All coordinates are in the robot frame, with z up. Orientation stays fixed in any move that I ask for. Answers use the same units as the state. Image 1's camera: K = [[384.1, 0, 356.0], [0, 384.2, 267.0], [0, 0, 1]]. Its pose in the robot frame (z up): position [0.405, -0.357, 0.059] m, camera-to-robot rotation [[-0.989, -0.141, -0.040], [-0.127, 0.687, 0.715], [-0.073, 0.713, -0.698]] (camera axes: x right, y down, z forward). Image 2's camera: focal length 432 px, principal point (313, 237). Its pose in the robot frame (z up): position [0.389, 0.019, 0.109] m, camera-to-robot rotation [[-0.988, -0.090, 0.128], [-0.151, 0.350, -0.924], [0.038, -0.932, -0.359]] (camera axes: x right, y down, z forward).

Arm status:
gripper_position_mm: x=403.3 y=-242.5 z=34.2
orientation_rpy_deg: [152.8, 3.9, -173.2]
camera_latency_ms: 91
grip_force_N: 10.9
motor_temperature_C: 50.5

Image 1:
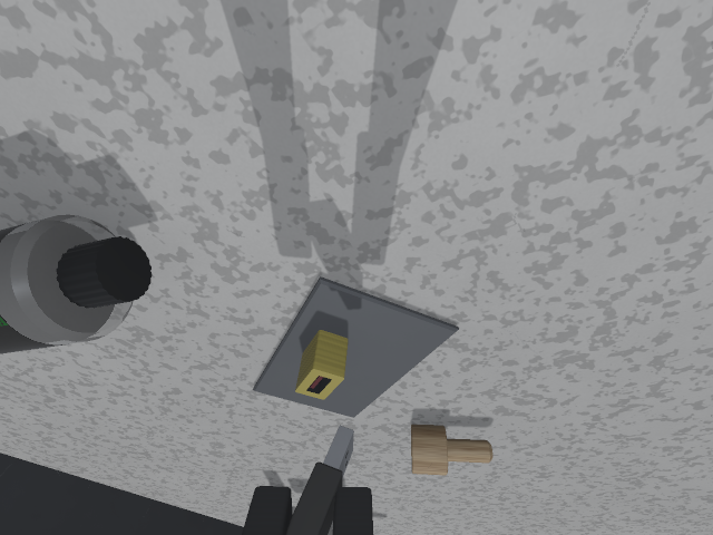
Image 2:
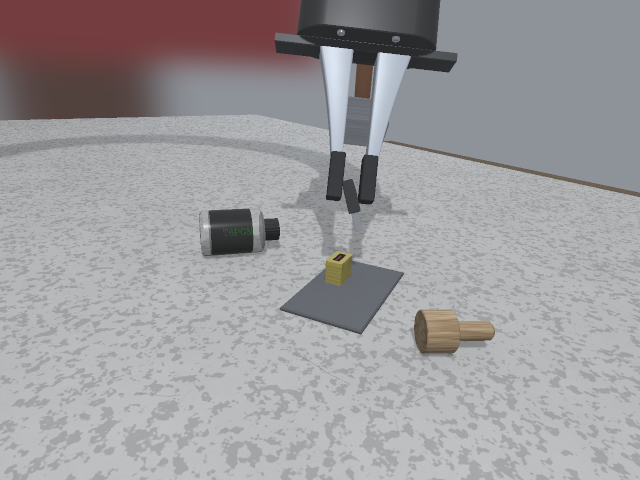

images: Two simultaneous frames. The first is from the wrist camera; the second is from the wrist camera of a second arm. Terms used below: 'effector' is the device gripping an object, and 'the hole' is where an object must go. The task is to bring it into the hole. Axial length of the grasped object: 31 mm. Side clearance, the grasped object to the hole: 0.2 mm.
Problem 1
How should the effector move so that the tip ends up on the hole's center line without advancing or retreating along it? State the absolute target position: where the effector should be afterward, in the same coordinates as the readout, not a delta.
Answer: x=413.8 y=-236.6 z=34.2

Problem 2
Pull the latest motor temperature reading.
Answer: 50.5 C
